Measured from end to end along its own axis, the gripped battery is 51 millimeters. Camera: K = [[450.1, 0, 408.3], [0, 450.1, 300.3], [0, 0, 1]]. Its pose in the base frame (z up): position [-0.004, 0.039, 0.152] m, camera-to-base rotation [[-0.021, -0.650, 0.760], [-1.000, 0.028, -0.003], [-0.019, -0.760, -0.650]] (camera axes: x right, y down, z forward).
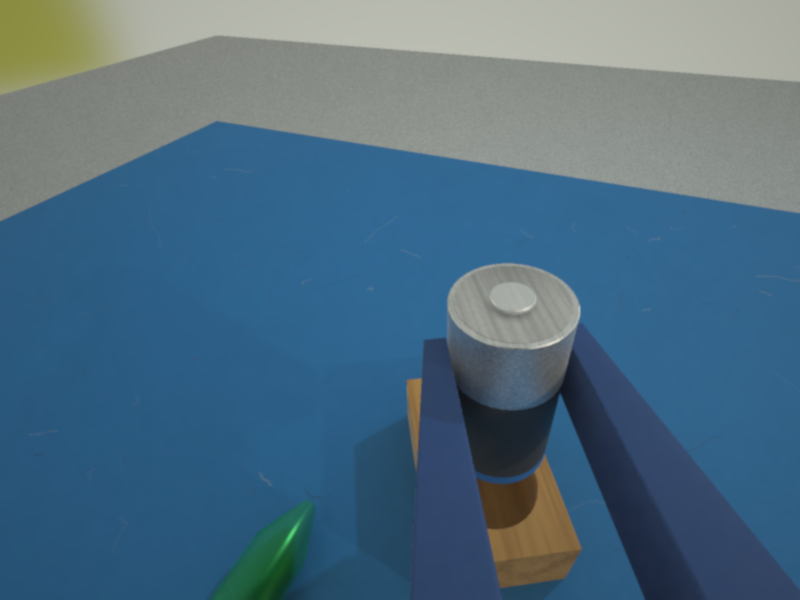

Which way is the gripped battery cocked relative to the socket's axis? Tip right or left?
right
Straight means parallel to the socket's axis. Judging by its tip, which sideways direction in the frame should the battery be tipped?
Left
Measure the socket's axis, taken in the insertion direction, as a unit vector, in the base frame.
[0.00, 0.00, -1.00]
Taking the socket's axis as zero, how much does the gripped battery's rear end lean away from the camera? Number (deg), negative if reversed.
-1
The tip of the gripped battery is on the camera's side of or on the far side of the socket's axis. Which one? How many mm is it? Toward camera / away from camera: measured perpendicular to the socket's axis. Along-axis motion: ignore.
1.0 mm to the far side
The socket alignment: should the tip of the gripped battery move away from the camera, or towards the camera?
towards
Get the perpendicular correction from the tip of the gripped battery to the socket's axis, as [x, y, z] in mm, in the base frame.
[-1.0, 0.0, 0.0]
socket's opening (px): (489, 480)
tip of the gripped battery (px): (496, 438)
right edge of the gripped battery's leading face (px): (545, 450)
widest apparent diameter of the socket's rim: 99 px
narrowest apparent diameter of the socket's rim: 87 px
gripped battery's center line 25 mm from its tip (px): (502, 380)
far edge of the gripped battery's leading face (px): (503, 401)
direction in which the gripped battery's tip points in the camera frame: [0.06, 0.75, 0.65]
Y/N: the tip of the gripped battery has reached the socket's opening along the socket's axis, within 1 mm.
no
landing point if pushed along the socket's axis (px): (488, 477)
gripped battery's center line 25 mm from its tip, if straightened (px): (507, 379)
